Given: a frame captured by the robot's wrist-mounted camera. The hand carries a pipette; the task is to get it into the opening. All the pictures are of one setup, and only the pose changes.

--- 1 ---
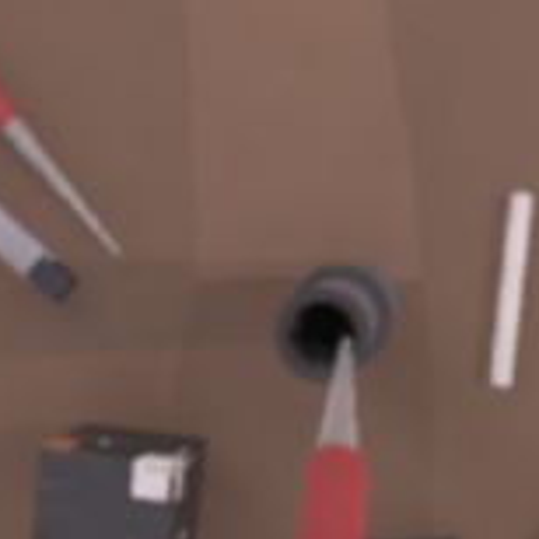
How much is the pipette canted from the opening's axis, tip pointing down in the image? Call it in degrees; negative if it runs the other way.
-18
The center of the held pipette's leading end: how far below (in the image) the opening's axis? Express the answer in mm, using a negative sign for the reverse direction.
0
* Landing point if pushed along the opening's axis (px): (349, 336)

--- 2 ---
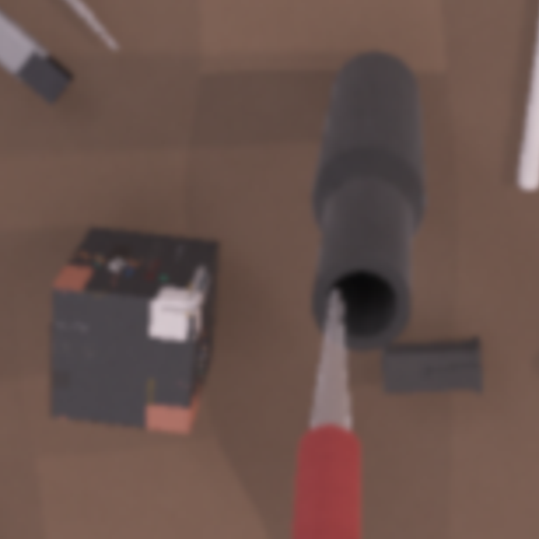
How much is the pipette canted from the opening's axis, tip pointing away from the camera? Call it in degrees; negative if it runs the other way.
-6
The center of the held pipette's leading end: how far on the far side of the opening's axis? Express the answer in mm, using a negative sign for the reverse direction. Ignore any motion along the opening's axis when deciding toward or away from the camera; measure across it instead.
-2
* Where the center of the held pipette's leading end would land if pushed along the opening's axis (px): (336, 288)
